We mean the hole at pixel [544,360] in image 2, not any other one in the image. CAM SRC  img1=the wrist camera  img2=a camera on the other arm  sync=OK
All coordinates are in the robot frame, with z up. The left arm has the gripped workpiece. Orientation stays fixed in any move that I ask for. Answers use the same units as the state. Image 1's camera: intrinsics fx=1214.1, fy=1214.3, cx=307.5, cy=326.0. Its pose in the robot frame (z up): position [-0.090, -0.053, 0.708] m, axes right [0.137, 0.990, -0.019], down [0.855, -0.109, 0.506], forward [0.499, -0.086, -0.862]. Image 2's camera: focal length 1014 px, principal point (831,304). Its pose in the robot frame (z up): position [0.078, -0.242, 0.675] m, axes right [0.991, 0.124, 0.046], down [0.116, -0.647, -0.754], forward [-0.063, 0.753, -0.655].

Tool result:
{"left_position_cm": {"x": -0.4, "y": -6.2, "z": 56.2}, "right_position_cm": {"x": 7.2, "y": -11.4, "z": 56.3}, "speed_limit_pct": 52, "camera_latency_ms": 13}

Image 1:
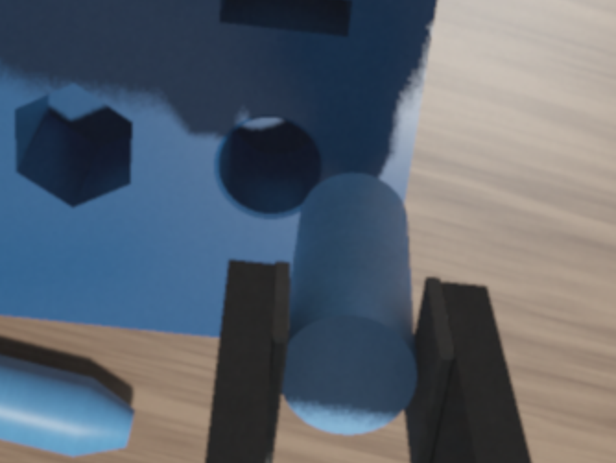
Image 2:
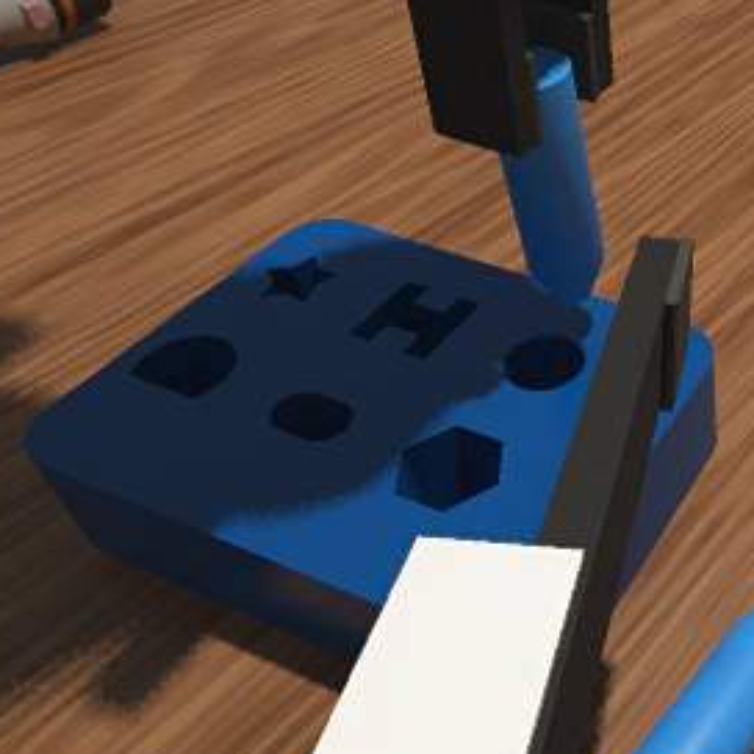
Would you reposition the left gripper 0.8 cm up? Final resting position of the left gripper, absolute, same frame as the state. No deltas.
{"x": -0.4, "y": -6.2, "z": 57.0}

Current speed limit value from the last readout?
52%
